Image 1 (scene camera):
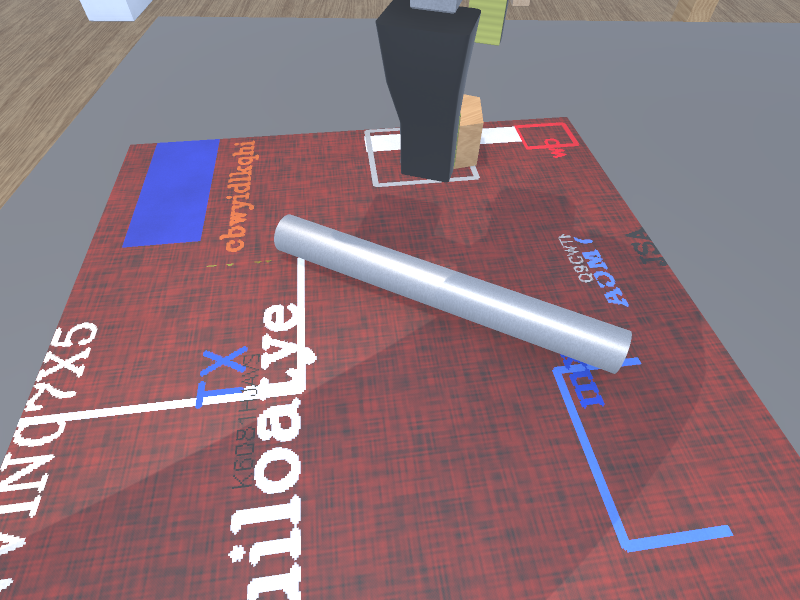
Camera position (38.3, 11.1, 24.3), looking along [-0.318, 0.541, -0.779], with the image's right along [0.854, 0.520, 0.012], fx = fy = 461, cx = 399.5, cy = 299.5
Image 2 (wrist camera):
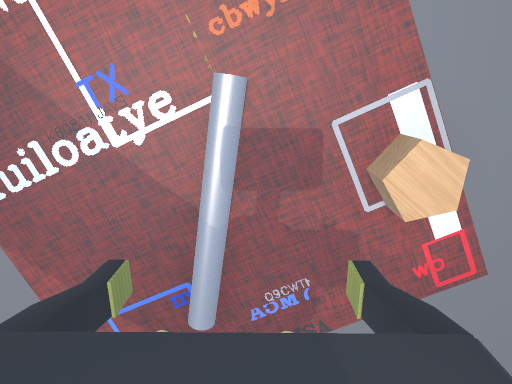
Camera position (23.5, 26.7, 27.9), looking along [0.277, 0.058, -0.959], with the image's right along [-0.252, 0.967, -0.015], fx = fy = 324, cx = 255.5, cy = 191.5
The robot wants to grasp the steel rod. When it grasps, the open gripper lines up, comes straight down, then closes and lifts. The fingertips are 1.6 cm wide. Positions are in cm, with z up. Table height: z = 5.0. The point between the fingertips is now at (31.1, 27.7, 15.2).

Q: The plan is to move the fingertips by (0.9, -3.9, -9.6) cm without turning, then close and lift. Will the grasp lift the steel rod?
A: Yes.

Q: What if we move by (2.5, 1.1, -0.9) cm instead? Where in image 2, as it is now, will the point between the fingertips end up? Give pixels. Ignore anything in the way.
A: (249, 316)

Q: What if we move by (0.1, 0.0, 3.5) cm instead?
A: (231, 332)
